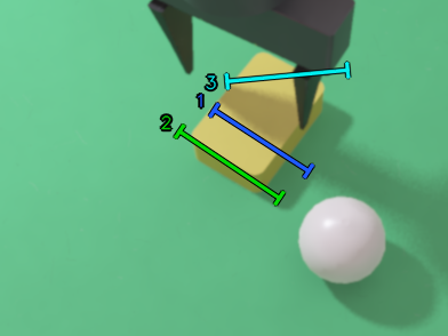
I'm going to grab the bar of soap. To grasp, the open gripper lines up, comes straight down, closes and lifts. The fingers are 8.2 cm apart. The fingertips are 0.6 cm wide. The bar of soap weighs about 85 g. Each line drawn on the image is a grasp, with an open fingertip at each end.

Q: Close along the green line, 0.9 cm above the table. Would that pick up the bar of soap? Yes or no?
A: Yes
